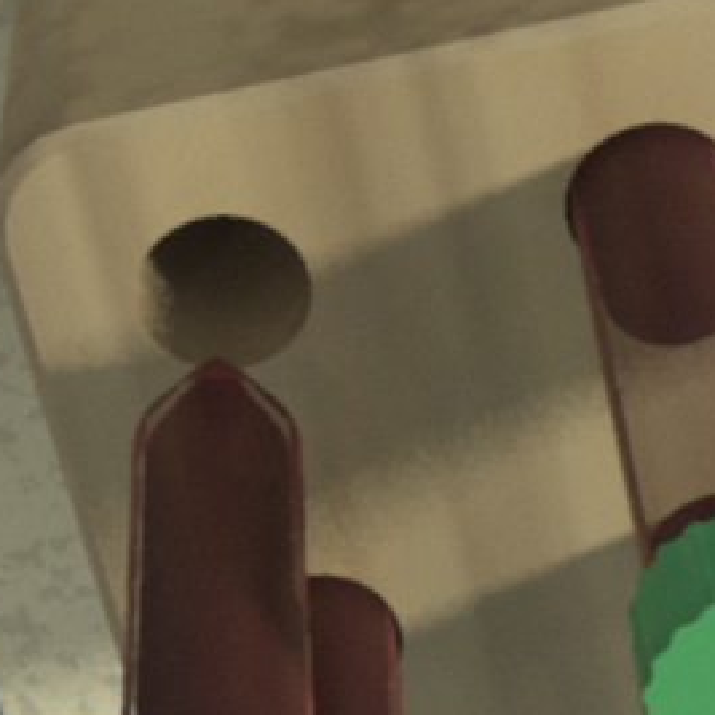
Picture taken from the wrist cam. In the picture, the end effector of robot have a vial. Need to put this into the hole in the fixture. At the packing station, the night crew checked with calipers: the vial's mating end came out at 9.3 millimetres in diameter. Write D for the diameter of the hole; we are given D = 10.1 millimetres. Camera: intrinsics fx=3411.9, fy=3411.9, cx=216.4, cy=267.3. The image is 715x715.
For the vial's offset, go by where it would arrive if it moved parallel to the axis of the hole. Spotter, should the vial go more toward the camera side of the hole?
Yes

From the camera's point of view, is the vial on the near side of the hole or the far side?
The far side.
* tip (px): [216, 374]
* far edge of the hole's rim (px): [223, 369]
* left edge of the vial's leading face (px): [196, 374]
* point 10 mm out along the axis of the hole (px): [224, 382]
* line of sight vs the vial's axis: 30°
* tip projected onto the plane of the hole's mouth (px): [216, 362]
